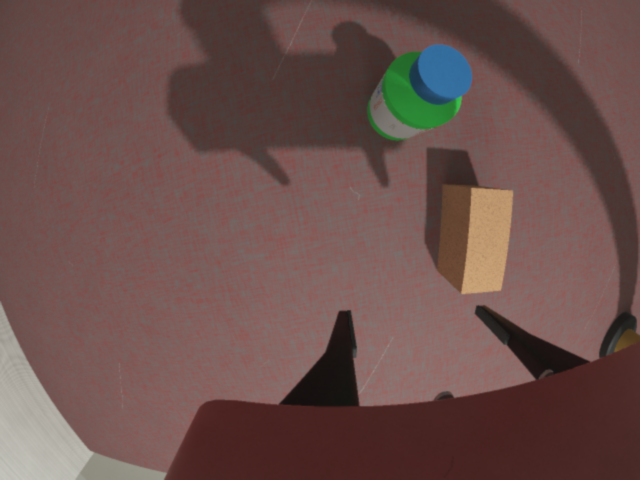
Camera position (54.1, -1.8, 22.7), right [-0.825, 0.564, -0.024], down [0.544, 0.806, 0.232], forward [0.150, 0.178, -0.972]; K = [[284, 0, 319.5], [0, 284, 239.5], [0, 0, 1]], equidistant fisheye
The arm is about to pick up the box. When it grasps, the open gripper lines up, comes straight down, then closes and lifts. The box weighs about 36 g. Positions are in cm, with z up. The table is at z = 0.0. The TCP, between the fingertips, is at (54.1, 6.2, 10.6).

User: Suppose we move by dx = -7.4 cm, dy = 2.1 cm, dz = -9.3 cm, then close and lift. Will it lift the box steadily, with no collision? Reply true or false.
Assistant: true
